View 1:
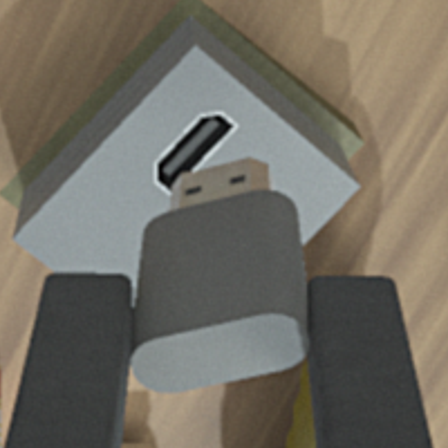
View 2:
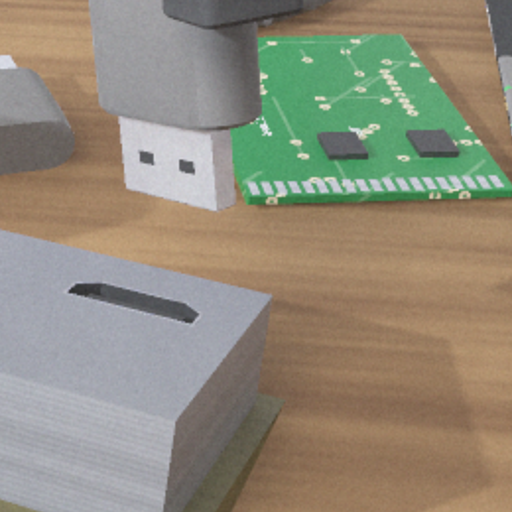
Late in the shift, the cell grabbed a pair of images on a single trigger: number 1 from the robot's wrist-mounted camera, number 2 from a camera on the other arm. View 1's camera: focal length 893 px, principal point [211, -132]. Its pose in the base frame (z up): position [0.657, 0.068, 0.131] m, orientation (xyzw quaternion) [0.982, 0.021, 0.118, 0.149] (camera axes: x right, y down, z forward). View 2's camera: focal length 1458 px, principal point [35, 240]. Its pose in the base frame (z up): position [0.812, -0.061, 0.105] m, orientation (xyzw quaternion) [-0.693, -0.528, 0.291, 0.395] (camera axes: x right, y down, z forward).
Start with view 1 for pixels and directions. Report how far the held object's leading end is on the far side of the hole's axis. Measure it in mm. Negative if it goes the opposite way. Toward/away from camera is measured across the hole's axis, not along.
-2.2
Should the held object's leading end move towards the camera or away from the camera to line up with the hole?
away
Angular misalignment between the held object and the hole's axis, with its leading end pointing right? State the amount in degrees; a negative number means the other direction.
+7
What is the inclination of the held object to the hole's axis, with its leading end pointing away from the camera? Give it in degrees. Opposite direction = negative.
-10
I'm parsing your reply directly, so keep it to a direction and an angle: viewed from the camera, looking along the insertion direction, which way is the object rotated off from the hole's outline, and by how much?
clockwise 29°
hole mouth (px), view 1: [191, 149]
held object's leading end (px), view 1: [220, 177]
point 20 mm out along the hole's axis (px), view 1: [200, 223]
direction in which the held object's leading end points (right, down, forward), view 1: [0.01, -0.35, 0.94]
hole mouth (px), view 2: [135, 300]
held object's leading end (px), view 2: [185, 195]
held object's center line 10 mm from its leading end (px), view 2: [177, 103]
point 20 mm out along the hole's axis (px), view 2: [157, 126]
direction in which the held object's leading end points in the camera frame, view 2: [0.11, 0.94, 0.33]
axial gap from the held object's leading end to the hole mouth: 13.4 mm
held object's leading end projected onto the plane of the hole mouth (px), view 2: [169, 311]
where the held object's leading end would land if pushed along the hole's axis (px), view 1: [212, 132]
